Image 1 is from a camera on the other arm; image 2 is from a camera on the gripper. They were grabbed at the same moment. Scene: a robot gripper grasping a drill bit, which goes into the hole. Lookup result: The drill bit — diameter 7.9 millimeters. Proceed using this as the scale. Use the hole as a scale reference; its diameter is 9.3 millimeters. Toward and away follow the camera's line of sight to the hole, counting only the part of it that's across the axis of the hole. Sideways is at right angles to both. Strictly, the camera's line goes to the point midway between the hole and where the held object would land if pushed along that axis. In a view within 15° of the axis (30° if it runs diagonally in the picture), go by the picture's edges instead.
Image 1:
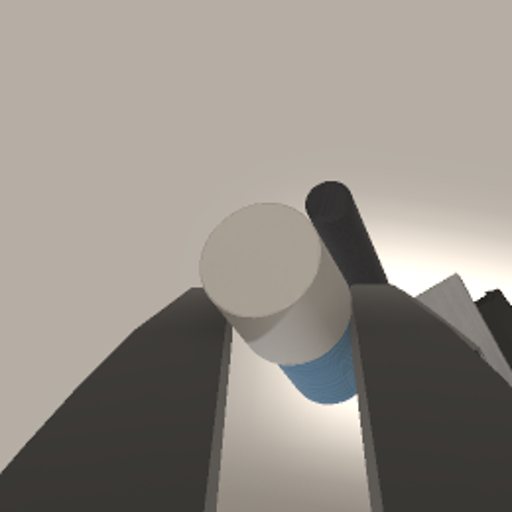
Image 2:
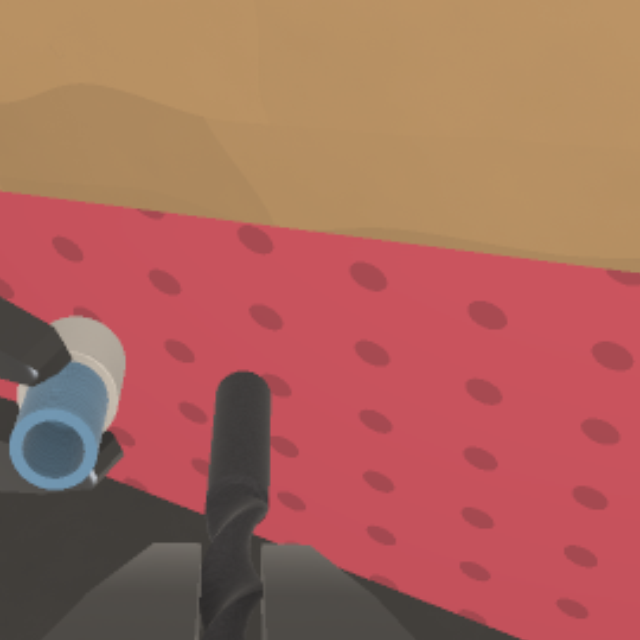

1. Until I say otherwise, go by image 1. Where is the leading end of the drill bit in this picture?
(327, 199)

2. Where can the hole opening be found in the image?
(332, 363)

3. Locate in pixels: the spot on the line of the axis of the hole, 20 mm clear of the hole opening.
(362, 406)

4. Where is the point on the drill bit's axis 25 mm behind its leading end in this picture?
(358, 267)

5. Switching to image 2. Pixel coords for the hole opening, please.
(53, 449)

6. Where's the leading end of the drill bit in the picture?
(243, 394)

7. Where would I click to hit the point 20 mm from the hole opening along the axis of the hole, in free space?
(36, 508)

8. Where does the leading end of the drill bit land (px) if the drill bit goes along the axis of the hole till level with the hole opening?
(243, 386)

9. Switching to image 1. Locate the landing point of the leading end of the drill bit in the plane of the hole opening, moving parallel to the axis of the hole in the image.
(322, 190)

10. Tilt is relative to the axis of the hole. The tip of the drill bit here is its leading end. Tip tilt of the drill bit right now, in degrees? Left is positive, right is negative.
-2°

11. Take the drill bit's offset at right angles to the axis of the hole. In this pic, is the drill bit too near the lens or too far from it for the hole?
Too far

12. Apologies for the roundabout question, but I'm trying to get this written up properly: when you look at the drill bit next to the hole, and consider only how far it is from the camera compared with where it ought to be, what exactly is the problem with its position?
It's too far from the camera
